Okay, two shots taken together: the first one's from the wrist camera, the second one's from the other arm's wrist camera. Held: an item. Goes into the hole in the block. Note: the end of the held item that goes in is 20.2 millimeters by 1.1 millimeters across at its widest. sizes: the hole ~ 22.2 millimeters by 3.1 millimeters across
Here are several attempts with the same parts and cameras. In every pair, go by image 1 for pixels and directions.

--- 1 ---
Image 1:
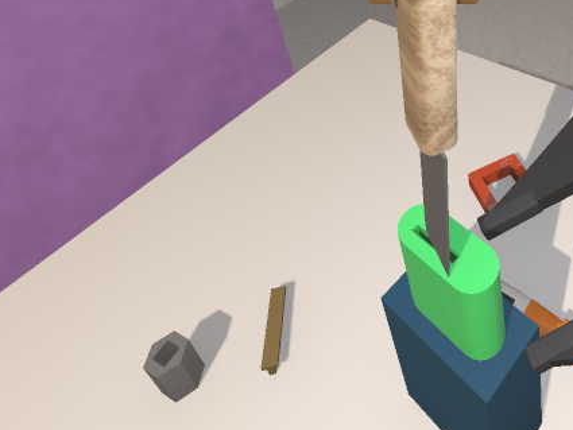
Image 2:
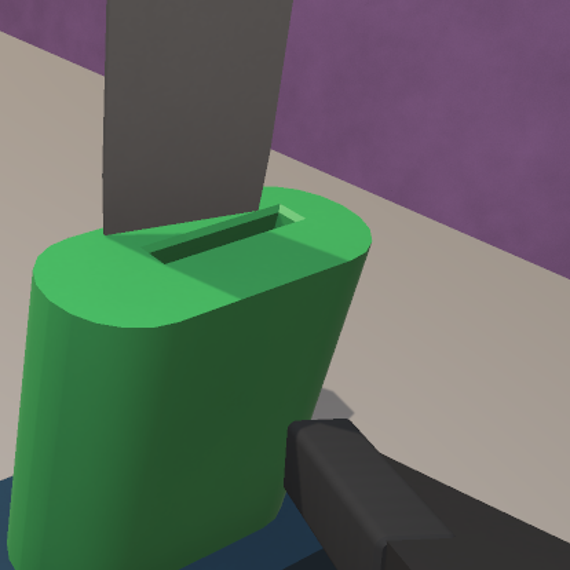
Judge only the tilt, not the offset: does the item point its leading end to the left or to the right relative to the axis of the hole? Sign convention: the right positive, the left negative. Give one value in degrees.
-4
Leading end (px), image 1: (437, 252)

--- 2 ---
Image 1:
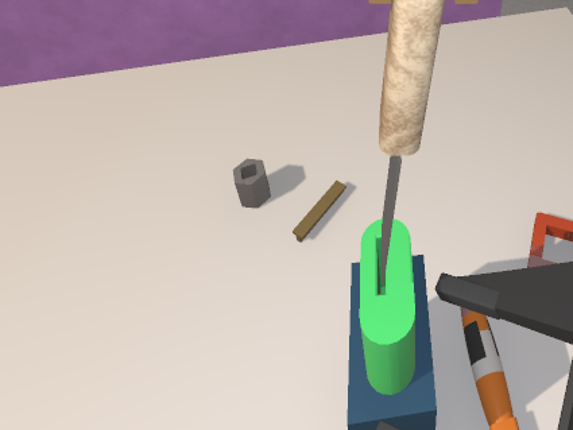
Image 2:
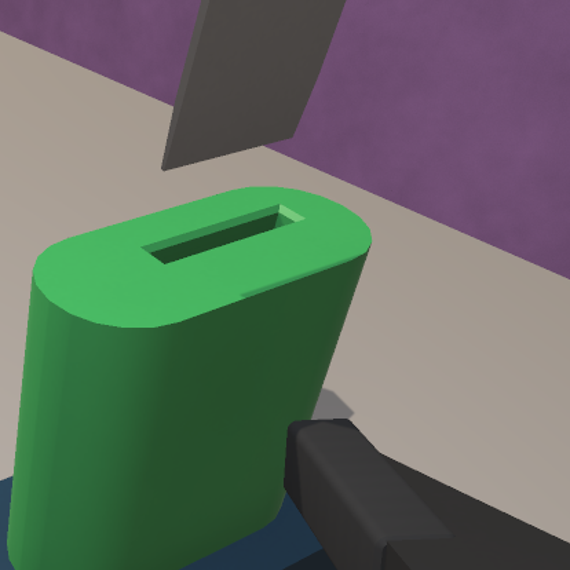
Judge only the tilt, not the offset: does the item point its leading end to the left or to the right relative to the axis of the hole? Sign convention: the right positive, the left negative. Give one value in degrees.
-6
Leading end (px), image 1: (382, 256)

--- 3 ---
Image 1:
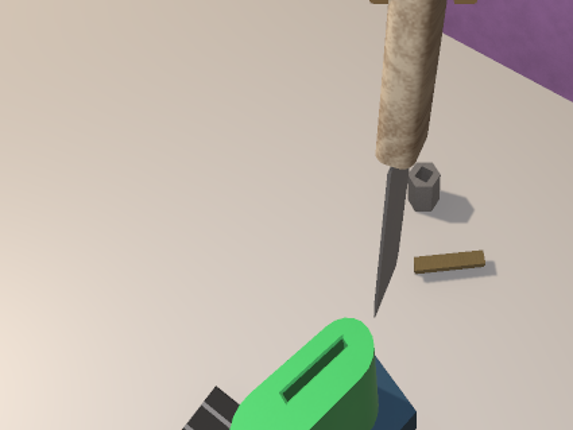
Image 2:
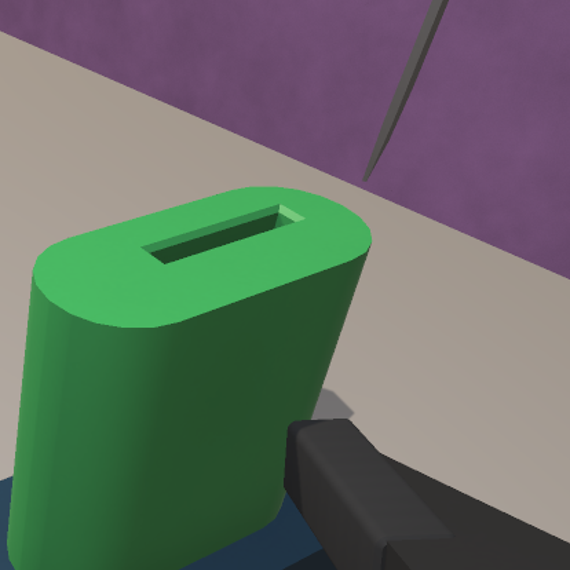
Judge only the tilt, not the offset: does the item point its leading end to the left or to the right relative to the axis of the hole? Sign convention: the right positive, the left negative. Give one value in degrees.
-6
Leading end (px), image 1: (385, 290)

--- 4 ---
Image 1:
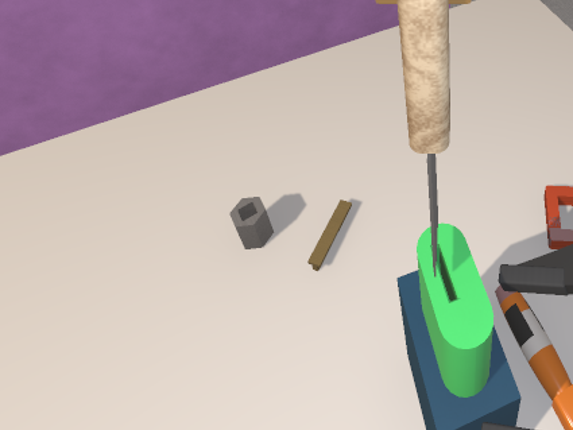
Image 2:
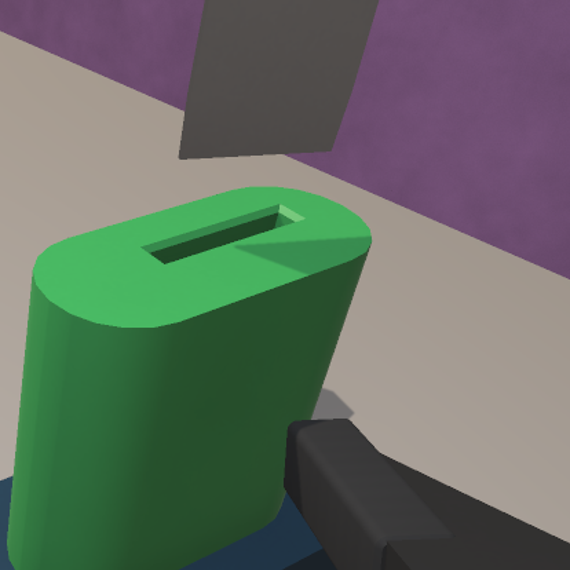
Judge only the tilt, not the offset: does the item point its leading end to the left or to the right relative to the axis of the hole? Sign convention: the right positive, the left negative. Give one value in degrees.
0
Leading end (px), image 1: (436, 250)

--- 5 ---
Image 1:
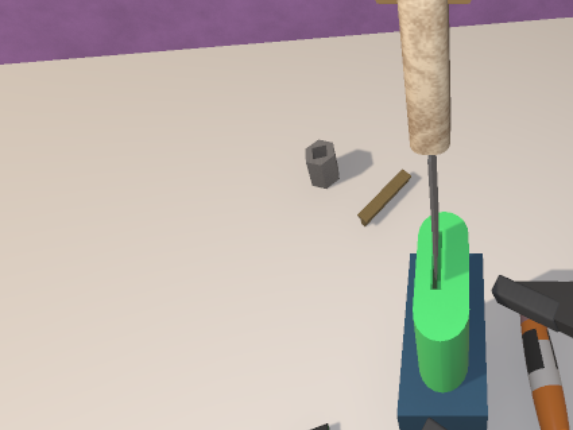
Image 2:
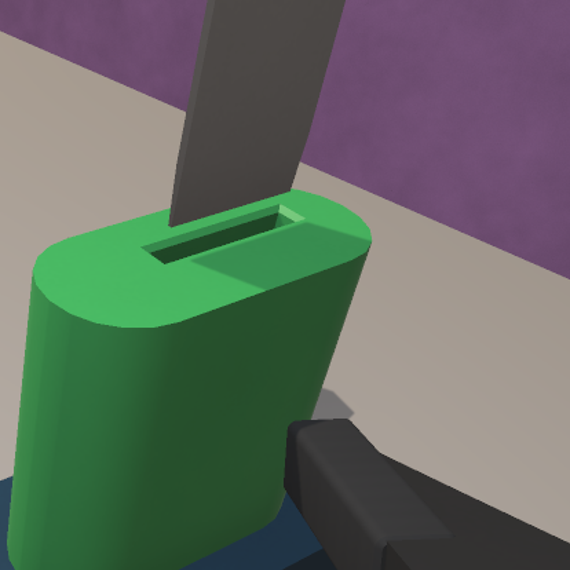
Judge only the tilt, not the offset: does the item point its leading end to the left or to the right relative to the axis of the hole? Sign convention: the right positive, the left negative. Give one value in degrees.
0
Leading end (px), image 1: (437, 252)
